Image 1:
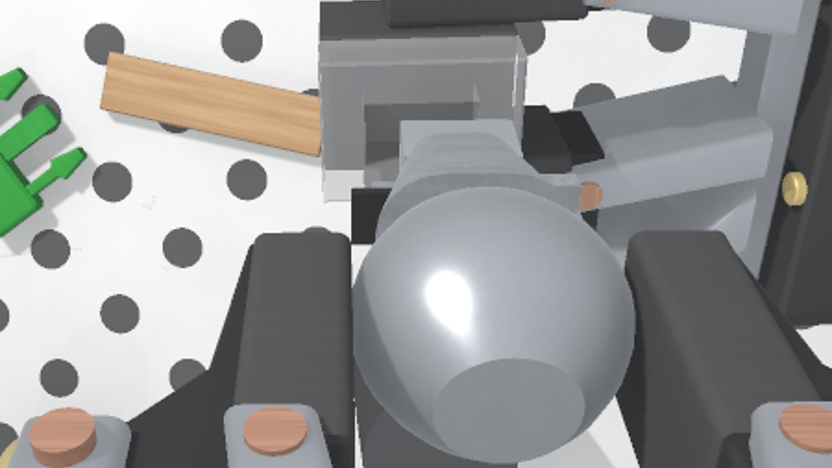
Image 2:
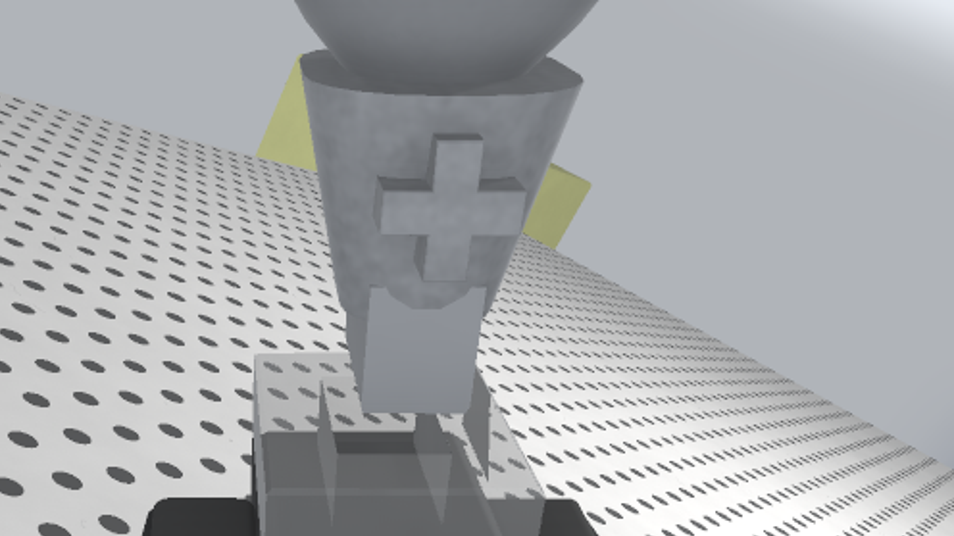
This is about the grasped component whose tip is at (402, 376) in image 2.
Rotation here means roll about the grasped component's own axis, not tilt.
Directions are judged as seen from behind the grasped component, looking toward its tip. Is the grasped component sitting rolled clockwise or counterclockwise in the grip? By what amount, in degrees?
0°
